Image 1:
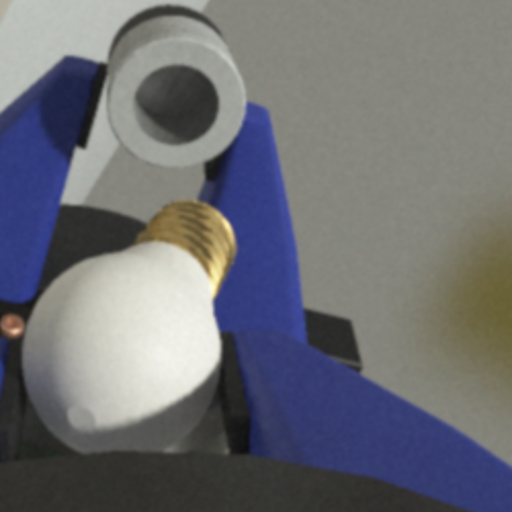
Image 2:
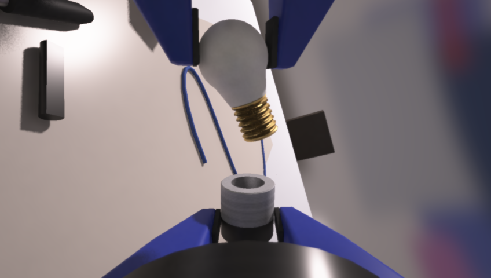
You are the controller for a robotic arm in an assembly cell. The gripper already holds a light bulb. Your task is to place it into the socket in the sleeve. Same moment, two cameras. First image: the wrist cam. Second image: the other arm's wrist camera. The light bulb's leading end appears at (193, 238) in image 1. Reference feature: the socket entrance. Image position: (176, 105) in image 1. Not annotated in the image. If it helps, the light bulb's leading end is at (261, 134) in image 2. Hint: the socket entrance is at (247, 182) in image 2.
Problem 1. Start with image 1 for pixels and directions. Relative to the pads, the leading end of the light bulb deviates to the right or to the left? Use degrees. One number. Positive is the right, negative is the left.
22.3
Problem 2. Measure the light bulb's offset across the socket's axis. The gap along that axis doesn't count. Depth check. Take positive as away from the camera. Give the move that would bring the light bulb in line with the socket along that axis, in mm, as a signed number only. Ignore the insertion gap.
-13
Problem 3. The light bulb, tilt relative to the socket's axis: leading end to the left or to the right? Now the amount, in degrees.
right, 22.1°
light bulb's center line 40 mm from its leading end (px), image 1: (86, 411)
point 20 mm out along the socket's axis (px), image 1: (185, 151)
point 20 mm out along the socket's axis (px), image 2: (248, 138)
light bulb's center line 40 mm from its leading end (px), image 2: (220, 26)
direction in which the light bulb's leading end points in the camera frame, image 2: [0.35, 0.89, 0.29]
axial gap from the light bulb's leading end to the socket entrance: 24 mm
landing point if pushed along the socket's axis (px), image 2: (259, 193)
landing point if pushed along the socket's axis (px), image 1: (181, 172)
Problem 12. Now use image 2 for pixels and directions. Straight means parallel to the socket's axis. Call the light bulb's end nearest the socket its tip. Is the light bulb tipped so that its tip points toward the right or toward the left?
Its tip points toward the right.
